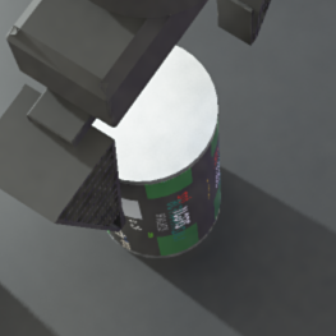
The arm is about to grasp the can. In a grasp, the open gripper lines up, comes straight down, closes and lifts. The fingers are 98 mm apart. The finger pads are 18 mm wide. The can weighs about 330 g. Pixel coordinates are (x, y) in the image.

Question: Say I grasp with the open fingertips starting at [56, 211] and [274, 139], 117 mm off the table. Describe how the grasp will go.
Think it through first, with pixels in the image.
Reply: Way in: clear.
The fingers overlap it by 5 mm from their tips.
They meet a corner or a slope.
That's too steep for friction to hold.
Answer: It slips out as the fingers close.
